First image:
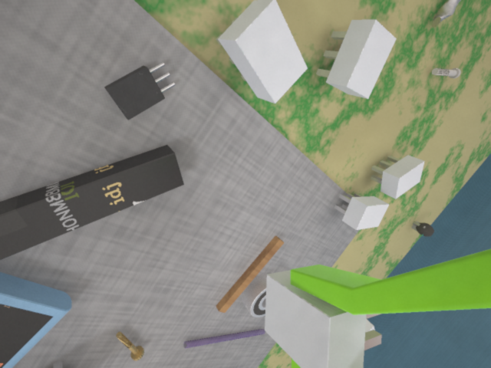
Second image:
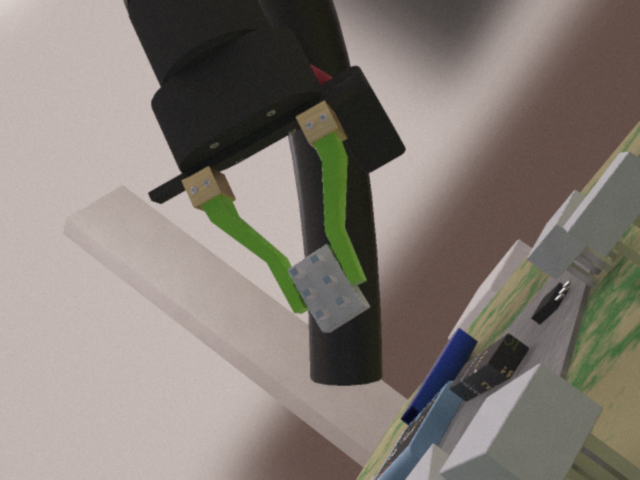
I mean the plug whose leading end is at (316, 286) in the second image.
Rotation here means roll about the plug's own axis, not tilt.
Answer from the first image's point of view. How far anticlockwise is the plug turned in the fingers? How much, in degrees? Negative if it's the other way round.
-5.3
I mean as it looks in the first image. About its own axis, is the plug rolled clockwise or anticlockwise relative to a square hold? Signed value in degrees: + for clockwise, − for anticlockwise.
5.3
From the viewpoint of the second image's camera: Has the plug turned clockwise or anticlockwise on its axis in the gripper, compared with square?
anticlockwise
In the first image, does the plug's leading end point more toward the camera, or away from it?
away
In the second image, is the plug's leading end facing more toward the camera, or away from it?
toward
